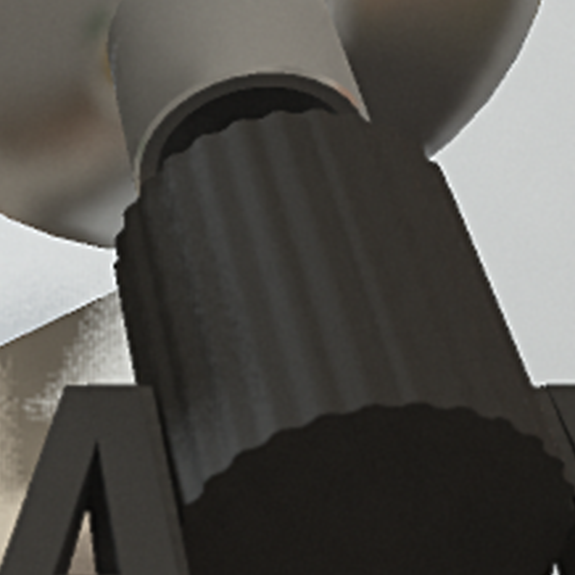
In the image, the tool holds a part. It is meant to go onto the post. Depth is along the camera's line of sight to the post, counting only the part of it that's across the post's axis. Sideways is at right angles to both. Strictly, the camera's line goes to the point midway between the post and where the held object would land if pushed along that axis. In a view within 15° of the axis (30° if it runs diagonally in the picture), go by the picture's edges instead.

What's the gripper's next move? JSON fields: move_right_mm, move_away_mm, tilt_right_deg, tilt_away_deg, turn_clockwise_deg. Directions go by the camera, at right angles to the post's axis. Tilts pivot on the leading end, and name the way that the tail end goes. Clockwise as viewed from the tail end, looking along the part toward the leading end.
{"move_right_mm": -0.4, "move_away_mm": 0.6, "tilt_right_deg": 0, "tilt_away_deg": 0, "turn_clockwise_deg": 0}
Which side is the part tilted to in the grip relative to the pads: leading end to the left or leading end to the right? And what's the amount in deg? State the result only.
0.0°
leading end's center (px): (282, 244)
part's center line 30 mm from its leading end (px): (369, 538)
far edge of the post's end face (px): (279, 250)
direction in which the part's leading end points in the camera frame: [0.00, -0.64, 0.77]
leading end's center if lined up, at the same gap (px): (279, 251)
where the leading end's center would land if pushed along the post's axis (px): (257, 159)
